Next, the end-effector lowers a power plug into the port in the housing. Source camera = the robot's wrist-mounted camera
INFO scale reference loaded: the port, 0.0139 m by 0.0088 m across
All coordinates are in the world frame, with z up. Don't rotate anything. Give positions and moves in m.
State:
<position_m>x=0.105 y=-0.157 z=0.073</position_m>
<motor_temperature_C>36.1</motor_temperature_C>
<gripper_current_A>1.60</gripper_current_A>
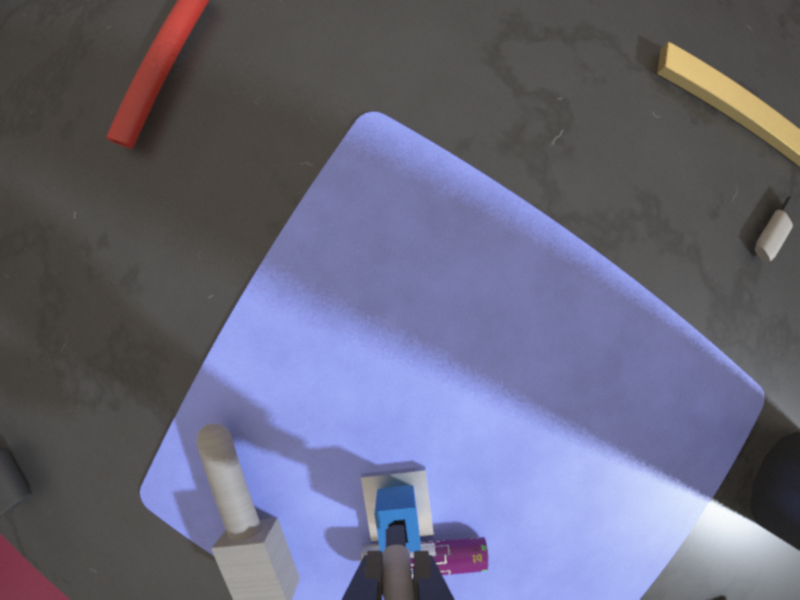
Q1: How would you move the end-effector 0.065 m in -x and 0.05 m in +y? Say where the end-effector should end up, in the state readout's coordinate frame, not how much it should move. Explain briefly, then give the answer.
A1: Now at x=0.105 y=-0.157 z=0.073
Move by x=-0.065 y=0.050 z=0.000
x: 0.105 - 0.065 = 0.040
y: -0.157 + 0.050 = -0.107
z: 0.073 + 0.000 = 0.073
So: x=0.040 y=-0.107 z=0.073

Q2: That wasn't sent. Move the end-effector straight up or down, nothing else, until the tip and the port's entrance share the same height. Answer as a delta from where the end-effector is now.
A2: x=0.000 y=0.000 z=-0.011
